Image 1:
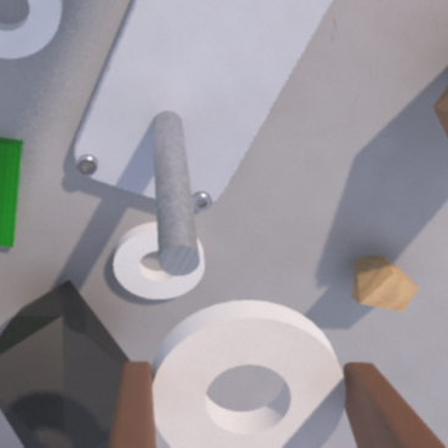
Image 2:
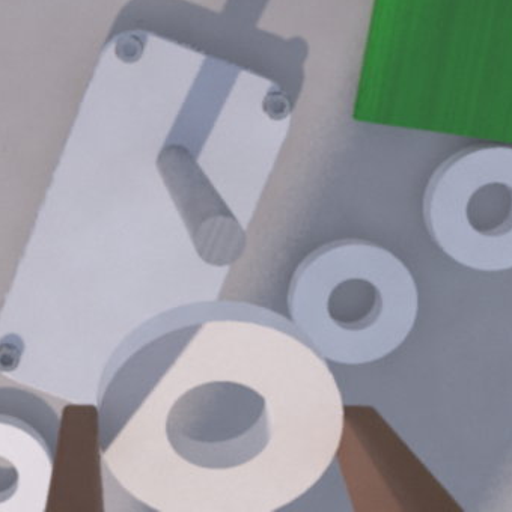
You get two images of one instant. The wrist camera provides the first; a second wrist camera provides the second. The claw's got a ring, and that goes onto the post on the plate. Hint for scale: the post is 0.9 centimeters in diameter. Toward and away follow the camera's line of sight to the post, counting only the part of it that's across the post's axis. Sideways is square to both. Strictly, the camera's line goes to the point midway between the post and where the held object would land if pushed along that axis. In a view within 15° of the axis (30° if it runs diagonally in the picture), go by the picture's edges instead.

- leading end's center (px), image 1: (242,378)
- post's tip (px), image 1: (179,260)
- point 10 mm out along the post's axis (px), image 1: (182,295)
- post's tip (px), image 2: (220,241)
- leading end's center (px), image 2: (213,400)
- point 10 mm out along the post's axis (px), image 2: (232,261)
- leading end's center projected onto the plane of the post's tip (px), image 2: (174,290)
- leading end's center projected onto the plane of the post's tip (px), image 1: (217,229)
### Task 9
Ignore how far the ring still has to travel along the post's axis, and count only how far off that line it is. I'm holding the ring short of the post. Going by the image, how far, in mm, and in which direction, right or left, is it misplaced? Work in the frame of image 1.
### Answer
9.0 mm, right
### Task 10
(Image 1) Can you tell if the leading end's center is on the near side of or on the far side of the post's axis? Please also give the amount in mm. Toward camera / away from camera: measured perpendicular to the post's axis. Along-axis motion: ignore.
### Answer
near side, 7.6 mm
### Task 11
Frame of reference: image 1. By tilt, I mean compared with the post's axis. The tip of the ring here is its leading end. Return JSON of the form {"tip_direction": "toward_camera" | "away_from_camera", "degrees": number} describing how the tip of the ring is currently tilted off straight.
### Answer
{"tip_direction": "away_from_camera", "degrees": 11}
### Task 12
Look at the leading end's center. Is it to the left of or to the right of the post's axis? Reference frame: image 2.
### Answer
left
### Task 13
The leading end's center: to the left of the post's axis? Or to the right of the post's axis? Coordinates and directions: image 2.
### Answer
left
